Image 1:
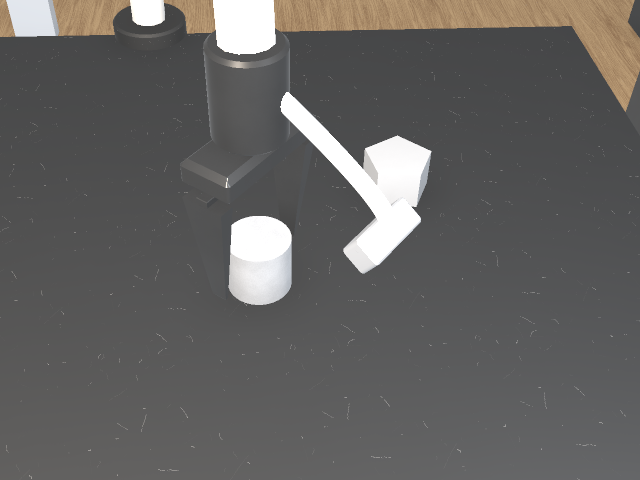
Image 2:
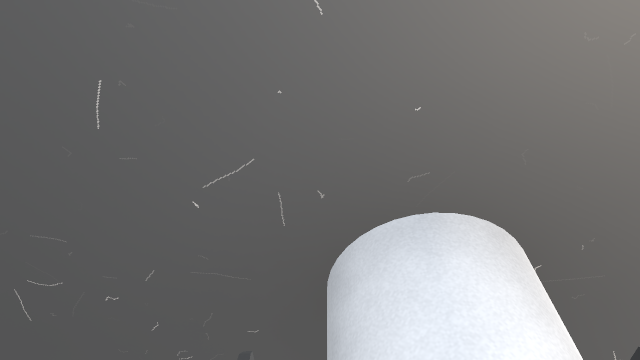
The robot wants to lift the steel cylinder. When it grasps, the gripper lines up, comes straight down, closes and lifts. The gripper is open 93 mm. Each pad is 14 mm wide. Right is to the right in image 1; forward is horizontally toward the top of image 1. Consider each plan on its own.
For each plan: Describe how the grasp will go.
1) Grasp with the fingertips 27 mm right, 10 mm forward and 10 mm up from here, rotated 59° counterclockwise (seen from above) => It slips out as the fingers close.
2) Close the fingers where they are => It's held firmly, and lifts cleanly.
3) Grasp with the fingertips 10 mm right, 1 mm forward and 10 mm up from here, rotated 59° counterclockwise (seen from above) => It's held firmly, and lifts cleanly.
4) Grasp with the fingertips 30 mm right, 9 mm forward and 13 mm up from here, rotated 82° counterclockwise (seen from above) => It slips out as the fingers close.
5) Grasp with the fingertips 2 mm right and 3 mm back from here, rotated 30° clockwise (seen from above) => It's held firmly, and lifts cleanly.
